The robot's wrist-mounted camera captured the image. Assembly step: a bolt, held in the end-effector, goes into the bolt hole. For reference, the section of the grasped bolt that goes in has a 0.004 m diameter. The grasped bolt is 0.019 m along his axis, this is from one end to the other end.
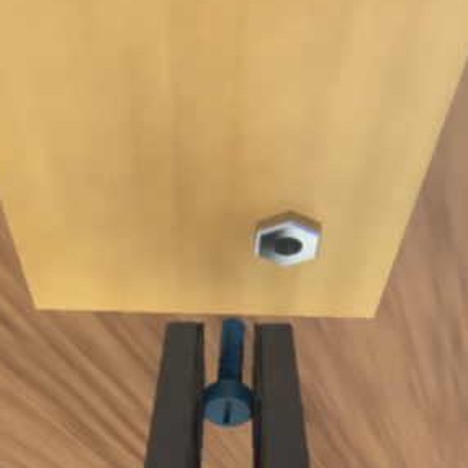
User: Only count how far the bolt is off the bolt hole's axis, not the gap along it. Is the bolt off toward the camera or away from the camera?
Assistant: away from the camera
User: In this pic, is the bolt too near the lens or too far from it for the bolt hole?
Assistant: Too far
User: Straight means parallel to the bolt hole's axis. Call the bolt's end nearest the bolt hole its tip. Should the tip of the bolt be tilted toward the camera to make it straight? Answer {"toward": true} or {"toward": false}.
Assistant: {"toward": true}
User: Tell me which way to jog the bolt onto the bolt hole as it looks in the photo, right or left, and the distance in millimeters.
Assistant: Right, 8.6 millimeters
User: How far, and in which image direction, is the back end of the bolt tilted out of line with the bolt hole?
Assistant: 2° to the left
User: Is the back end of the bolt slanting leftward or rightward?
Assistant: It slants leftward.
